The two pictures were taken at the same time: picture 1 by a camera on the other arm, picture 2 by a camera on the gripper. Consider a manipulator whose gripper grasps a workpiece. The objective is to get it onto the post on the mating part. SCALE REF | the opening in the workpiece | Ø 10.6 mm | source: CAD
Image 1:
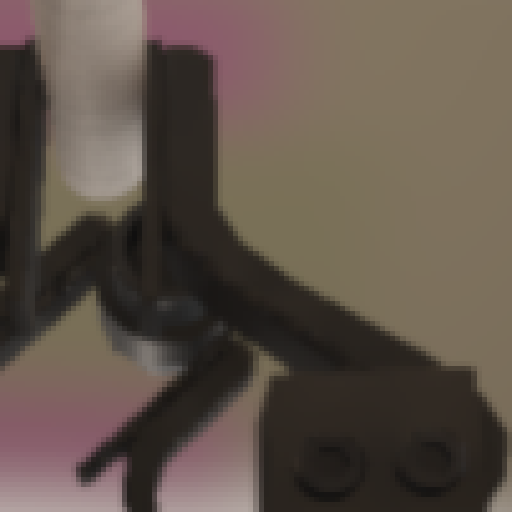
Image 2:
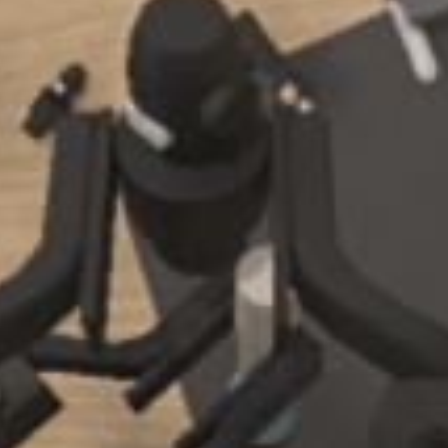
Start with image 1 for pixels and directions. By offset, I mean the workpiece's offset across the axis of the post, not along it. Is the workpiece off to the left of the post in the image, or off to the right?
It's off to the right.
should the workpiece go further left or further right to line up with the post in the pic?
further left
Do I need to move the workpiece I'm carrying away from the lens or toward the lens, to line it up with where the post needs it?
I need to move it away from the lens.
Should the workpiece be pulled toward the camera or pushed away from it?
pushed
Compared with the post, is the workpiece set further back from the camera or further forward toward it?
Further forward
